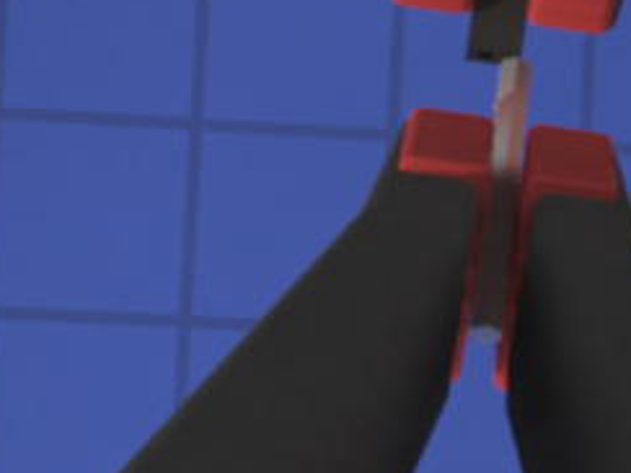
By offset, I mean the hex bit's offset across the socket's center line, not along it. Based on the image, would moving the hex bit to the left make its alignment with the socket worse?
No

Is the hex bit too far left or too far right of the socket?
right

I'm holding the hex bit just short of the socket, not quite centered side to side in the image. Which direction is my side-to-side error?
Rightward.

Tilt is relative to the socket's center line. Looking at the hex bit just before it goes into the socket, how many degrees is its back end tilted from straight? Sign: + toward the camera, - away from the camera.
+24°

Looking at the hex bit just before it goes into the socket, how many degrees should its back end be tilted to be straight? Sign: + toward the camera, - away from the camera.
-24°

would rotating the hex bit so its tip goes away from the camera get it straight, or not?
no
